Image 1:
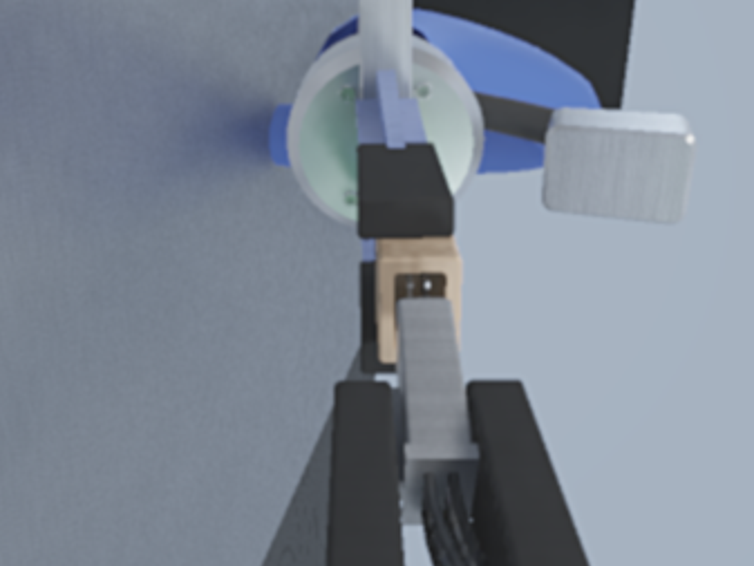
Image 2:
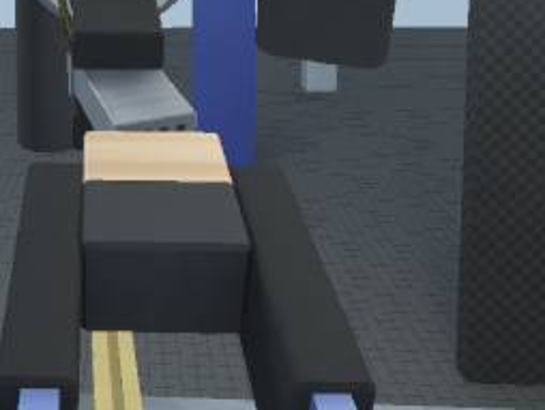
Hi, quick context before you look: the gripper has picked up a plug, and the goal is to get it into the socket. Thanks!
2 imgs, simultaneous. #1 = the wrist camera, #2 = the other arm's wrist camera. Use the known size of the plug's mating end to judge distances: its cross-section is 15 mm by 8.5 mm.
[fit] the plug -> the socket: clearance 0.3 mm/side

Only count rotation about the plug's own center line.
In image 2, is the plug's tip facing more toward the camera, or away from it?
toward
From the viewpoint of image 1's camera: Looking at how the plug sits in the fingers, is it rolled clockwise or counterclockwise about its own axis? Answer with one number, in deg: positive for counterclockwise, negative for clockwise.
0
